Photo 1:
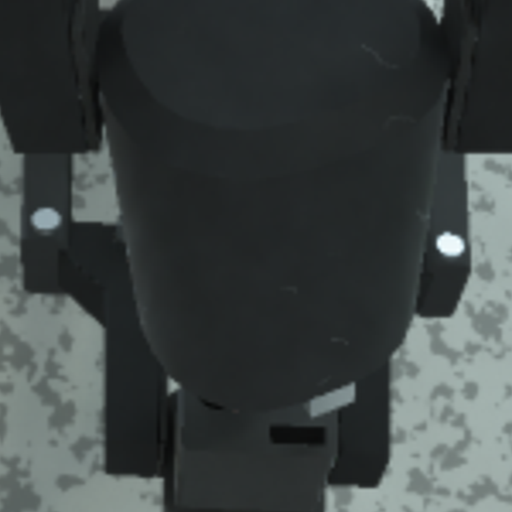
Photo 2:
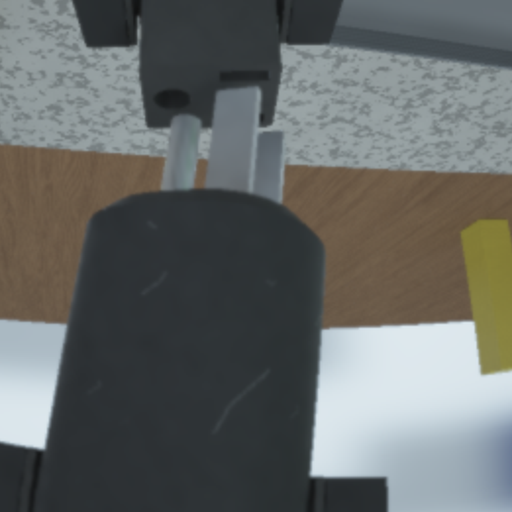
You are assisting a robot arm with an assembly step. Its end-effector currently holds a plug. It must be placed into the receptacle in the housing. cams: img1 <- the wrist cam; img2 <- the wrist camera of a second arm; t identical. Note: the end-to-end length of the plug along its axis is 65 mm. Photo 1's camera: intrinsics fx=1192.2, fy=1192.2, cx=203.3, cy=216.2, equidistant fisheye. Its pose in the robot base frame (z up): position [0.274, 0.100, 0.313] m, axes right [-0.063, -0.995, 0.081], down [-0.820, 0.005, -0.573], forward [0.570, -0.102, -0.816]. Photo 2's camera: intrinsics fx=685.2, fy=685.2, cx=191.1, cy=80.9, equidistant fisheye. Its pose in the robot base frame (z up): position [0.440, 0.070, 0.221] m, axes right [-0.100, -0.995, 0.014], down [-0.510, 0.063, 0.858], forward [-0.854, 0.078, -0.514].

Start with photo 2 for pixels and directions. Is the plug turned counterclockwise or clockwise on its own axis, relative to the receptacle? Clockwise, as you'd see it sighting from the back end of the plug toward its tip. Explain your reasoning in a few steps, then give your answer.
Across its tip, its midline runs from (173,121) to (272,110)
Matched to the receptacle, that would run from (169,110) to (274,121)
So it's rolled about 23° counterclockwise
=> Counterclockwise
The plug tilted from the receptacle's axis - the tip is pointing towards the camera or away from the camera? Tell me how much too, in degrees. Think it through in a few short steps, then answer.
If it were straight, the plug would be seen about 60° from end-on
It's seen about 59° from end-on
Its back end leans 60 - 59 = 1° towards the camera, so its tip points away from the camera
=> Away, 1°
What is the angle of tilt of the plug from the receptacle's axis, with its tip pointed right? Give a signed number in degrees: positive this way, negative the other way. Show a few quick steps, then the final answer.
Tip at (221,115)
50 mm back along its center line: (179,450)
If it were straight, that would be at (231,452)
The difference has a component of 51.8 px left
At about 7.89 px/mm, that's 51.8 / 7.89 = 6.6 mm
Its back end leans asin(6.6 / 50) = 8° that way, so its tip points right
=> 8
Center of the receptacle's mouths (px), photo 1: (260,392)
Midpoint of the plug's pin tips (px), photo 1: (275,382)
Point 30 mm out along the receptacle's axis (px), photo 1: (290,267)
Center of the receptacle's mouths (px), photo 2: (210,98)
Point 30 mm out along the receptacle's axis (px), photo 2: (214,285)
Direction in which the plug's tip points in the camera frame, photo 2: [0.12, -0.83, 0.55]
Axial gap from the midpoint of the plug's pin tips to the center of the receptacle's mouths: 3.1 mm
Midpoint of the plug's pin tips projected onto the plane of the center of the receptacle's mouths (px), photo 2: (221,98)
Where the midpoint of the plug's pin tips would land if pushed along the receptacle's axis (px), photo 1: (272,393)
